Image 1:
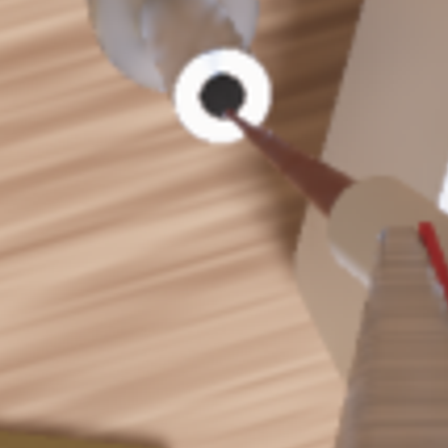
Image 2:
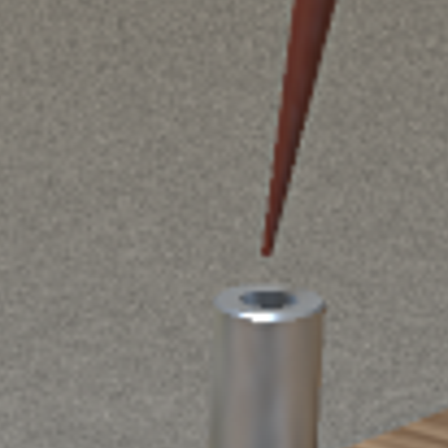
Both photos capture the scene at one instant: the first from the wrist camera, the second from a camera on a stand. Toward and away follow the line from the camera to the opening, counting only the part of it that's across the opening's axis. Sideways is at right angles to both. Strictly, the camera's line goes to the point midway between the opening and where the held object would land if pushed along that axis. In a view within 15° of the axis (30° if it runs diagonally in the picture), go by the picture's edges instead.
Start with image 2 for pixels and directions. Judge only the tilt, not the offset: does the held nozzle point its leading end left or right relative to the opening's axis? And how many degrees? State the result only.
Left, 7°
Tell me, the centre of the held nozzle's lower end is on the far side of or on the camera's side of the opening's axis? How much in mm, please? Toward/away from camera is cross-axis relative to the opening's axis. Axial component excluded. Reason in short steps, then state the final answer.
Image 2: leading end at x=266, y=254, opening at x=269, y=299
Image 1: leading end at x=229, y=113, opening at x=222, y=96
Let g be the gap along the axis, d the offset away from image 2's camera, and s the offset to the right in image 2
s ≈ -0.7 mm
In image 2 it looks 5.2 mm out along the axis: 0.96 g + 0.3 d = 5.2
In image 1 it looks 2.5 mm out along the axis: 0.31 g - 0.86 d - 0.41 s = 2.5
Solving: g = 5.6 mm, d = -0.6 mm
Answer: Camera's side, 0.6 mm
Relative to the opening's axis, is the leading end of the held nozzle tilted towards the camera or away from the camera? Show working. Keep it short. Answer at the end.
If it were straight, the held nozzle would be seen about 73° from end-on
It's seen about 65° from end-on
Its rear end leans 73 - 65 = 8° towards the camera, so its leading end points away from the camera
Answer: Away
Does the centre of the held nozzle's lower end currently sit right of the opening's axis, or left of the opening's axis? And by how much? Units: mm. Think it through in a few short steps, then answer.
Leading end at x=266, y=254, opening at x=269, y=299
Gap along the axis ≈ 5.6 mm
Pushed straight in, it lands at x=263, y=300
Its miss has a component of 5.5 px left
Scale that way ≈ 8.41 px/mm
Offset = 5.5 / 8.41 = 0.7 mm
Answer: Left, 0.7 mm
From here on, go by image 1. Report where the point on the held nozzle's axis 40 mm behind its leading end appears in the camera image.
x=355, y=210
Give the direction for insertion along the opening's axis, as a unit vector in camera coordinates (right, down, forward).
[-0.14, -0.26, 0.96]
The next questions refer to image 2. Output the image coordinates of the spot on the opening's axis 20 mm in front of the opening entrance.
x=278, y=133
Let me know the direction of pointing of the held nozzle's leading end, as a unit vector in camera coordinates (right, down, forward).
[-0.10, 0.78, 0.61]
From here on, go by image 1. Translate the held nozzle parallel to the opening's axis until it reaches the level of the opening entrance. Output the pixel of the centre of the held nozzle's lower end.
x=222, y=102
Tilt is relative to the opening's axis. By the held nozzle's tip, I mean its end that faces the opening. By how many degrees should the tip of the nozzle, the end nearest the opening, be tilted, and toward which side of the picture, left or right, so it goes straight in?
10° to the right
